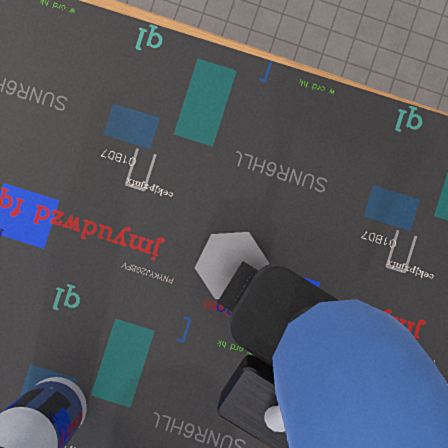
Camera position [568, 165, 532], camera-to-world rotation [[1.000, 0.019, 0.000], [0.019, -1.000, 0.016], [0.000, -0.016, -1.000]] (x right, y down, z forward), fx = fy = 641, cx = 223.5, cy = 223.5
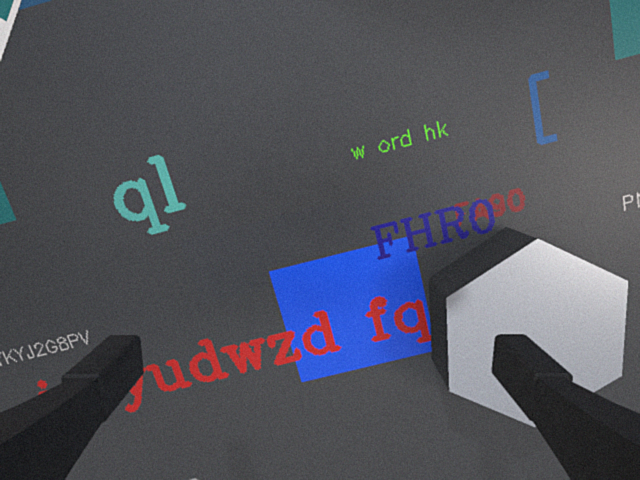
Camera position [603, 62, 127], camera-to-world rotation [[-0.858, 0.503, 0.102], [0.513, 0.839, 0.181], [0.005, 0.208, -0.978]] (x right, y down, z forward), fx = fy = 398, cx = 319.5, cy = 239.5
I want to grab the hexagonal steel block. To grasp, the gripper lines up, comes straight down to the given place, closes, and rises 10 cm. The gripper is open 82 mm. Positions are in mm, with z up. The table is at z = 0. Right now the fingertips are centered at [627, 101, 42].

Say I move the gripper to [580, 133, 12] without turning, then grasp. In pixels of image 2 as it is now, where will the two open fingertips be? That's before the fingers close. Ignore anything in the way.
[369, 316] and [632, 316]

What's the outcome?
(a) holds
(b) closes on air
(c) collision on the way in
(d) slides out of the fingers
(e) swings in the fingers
a
